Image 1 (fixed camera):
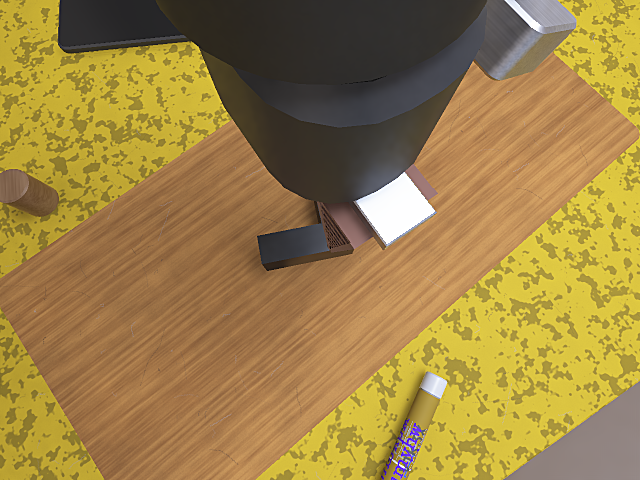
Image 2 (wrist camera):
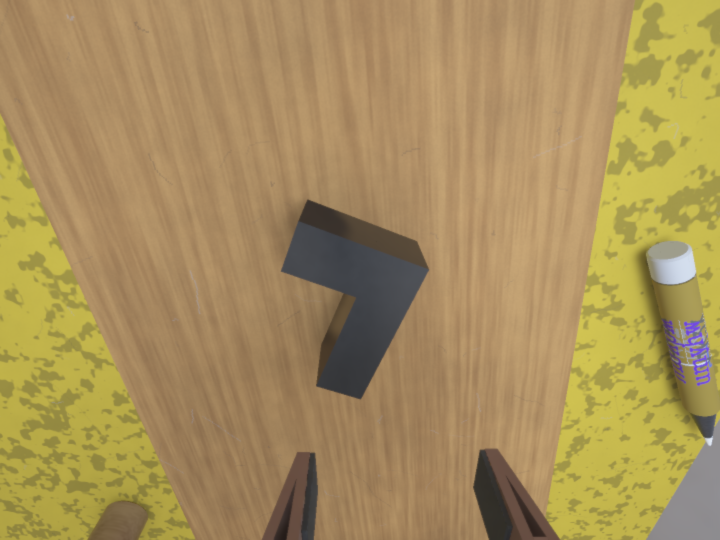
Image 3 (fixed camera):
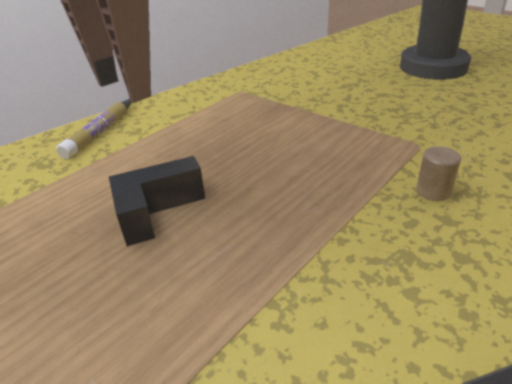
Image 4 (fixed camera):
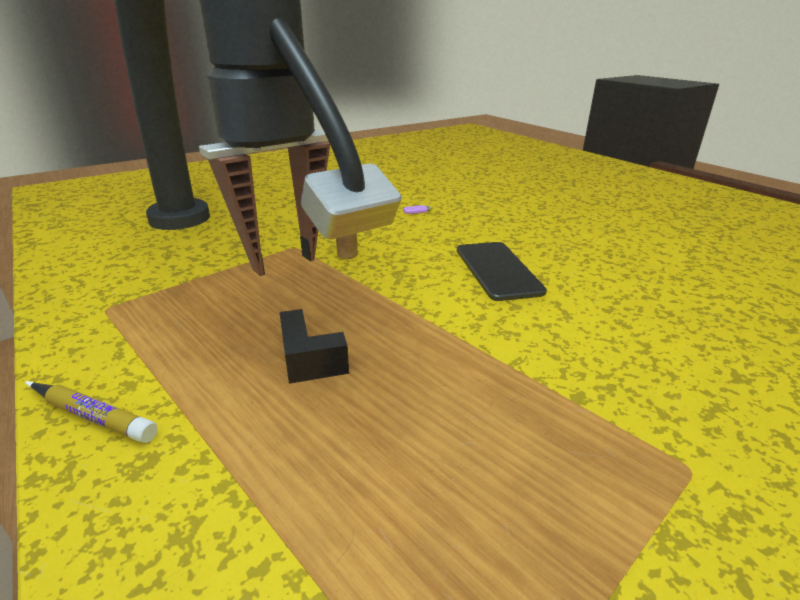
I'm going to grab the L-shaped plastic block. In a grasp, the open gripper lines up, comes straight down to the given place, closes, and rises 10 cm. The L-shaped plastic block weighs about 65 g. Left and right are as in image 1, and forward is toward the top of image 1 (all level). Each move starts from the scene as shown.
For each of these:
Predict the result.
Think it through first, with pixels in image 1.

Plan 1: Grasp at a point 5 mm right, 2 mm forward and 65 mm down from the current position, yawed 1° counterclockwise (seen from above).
Open fingertips: (307, 215) and (339, 258)
Their height above the table: 37 mm
Way in: clear.
Between the pads: nothing. They close 6 mm short of it.
Answer: The fingers miss it, and close on air.

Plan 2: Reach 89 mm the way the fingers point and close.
Open fingertips: (303, 226) and (330, 266)
Their height above the table: 13 mm
Way in: clear.
The fingers overlap it by 19 mm from their tips.
Width at the pads: 28 mm
Once gripped, the pads press on it head-on.
Weight: about 65 g
Center of mass: (314, 233), 8 mm horizontally from the middle of where it's gripped
The pads can hold that.
Answer: It's held firmly, and lifts cleanly.
